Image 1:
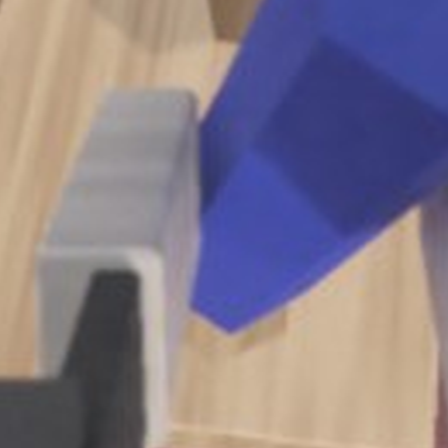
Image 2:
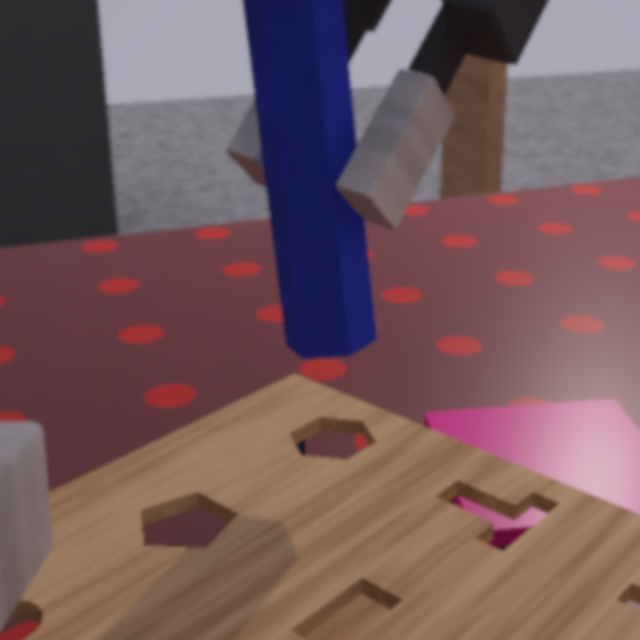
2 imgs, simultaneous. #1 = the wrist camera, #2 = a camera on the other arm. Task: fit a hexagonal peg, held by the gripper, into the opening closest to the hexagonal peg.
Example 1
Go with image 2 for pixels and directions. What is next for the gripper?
Swing the hexagonal peg's back end 6 degrees right and 5 degrees toward the camera, pivoting on its lower end. Twist it 6 degrees clockwise, as seen from its back end. Then slide it straight in.
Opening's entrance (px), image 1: (223, 285)
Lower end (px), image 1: (233, 245)
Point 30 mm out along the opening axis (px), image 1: (234, 237)
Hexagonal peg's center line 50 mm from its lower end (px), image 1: (329, 129)
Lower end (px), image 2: (331, 343)
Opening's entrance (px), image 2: (332, 437)
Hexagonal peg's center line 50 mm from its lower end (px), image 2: (307, 134)
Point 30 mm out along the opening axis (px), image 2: (331, 325)
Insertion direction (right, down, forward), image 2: [-0.01, 0.94, 0.35]
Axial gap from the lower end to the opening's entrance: 25.5 mm
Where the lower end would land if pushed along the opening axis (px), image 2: (332, 437)
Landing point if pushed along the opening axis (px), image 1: (224, 284)
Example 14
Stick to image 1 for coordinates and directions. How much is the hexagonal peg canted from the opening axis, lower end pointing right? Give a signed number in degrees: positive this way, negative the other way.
-7
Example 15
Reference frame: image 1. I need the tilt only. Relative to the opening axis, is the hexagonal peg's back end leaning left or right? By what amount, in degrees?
Right, 7 degrees
